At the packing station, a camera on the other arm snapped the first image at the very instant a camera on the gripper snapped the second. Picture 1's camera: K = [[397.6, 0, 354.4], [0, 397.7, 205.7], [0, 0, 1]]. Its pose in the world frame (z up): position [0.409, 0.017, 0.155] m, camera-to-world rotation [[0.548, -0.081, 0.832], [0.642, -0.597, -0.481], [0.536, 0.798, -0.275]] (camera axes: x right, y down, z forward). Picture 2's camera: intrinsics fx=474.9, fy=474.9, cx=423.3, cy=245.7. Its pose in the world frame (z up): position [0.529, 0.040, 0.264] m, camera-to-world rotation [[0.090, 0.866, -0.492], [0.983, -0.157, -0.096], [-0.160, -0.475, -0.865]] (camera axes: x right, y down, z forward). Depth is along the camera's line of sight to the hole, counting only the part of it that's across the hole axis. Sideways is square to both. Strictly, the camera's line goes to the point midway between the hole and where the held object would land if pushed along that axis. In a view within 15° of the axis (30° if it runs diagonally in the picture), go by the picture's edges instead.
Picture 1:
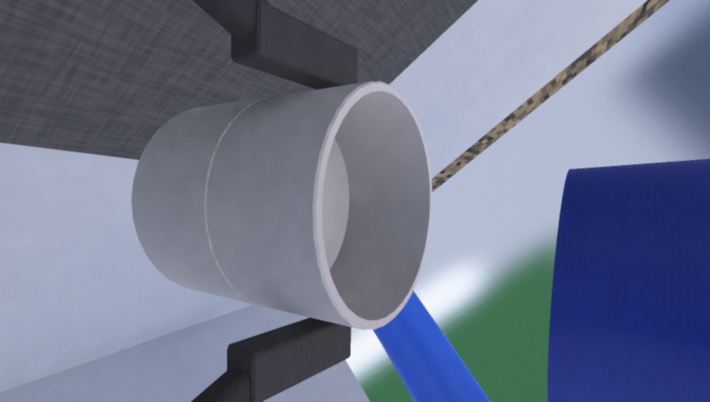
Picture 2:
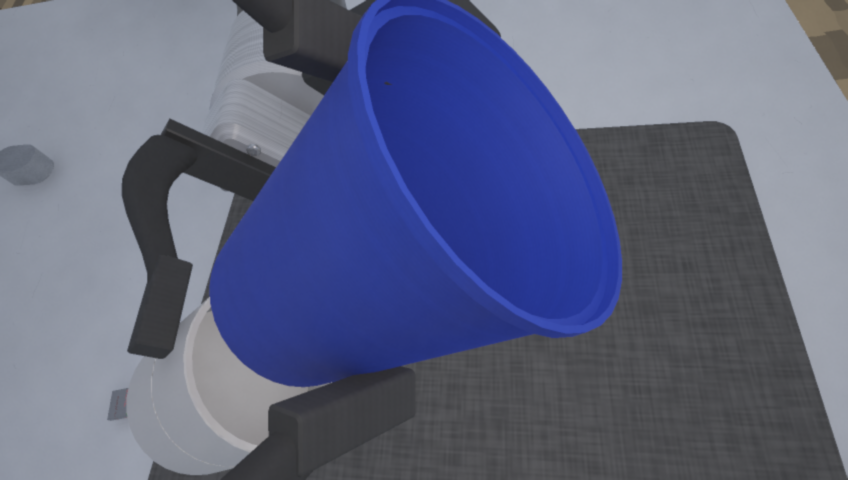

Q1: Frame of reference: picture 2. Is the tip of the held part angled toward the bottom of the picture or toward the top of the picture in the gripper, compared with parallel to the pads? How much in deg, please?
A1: 26° down
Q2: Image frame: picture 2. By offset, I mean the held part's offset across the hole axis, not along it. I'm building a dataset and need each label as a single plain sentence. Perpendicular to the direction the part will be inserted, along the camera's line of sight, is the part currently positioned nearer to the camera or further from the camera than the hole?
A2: It is positioned nearer to the camera.
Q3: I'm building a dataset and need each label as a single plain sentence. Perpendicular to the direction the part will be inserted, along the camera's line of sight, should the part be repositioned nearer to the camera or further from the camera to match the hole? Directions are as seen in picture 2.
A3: It should be repositioned further from the camera.
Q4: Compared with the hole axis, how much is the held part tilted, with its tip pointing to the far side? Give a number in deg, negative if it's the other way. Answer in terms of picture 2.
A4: +1
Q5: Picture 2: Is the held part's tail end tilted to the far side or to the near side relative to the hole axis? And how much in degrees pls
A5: 1° to the near side
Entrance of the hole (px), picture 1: [388, 206]
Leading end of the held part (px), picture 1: [563, 291]
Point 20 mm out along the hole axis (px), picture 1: [482, 210]
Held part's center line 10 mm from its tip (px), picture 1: [635, 302]
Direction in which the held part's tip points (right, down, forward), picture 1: [-0.85, -0.05, 0.52]
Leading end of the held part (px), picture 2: [299, 298]
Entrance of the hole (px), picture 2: [279, 357]
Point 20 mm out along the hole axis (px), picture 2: [315, 338]
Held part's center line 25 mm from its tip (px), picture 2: [360, 256]
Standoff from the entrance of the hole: 34.5 mm
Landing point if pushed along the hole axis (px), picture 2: [238, 338]
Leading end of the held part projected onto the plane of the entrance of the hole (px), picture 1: [381, 267]
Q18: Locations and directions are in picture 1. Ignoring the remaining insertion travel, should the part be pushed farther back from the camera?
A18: Yes.
